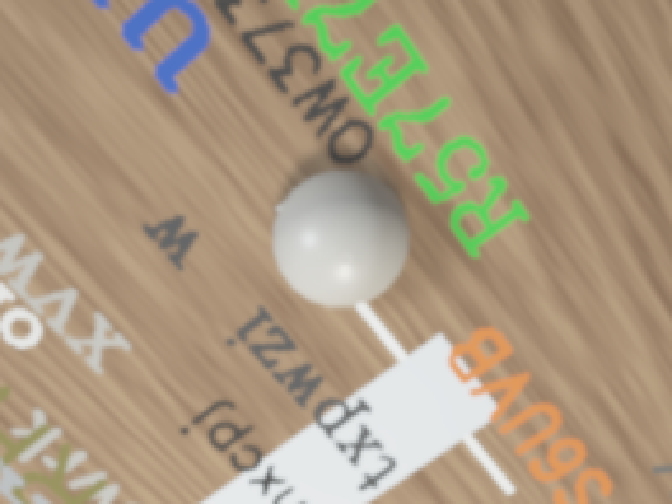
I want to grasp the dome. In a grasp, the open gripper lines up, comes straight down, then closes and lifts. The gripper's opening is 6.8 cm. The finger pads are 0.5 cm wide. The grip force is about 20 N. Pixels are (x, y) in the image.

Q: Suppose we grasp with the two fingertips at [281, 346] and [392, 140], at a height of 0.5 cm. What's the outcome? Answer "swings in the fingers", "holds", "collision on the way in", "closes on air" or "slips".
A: holds
